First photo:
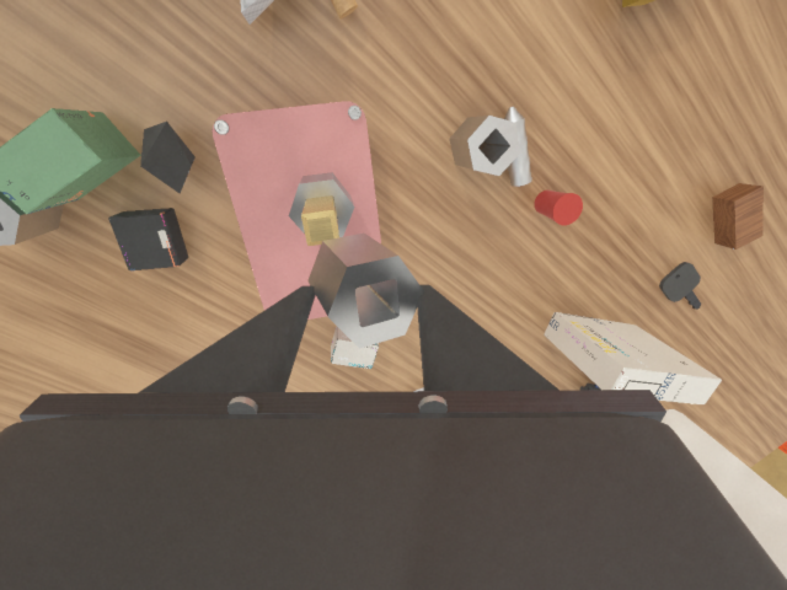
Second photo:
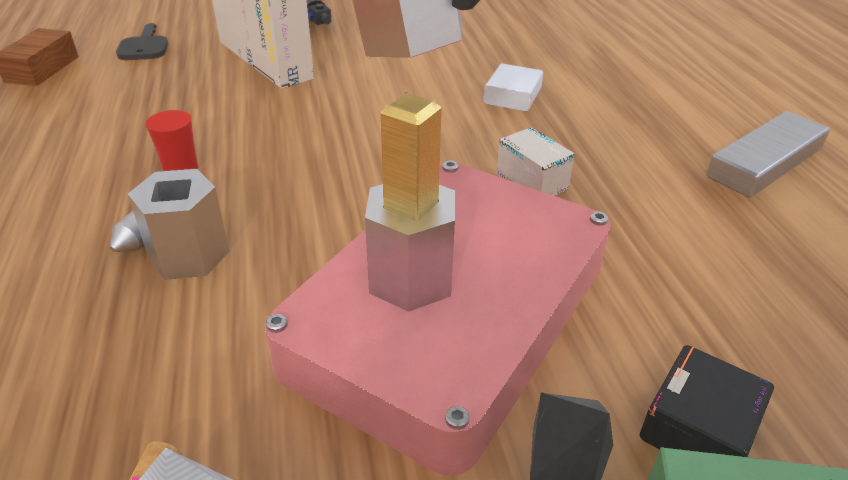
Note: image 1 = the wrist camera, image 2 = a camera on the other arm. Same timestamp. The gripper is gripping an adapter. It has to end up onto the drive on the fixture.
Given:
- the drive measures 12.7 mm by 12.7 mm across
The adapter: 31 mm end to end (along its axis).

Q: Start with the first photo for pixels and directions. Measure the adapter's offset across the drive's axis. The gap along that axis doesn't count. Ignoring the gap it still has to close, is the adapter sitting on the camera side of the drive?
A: No
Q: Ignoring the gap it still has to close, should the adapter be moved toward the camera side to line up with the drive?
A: Yes
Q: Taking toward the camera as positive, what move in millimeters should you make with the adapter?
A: 13.4 mm
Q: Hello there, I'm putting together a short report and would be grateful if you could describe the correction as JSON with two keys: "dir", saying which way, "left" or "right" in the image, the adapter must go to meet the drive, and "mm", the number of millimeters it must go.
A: {"dir": "left", "mm": 9.5}
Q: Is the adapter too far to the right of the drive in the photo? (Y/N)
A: Y
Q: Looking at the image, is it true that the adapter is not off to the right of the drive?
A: No
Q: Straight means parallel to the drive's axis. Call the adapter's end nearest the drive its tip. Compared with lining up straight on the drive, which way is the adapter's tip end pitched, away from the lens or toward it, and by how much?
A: Away from the lens, 2°
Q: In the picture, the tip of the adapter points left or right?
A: left
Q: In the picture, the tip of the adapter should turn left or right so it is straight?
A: right
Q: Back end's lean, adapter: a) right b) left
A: a
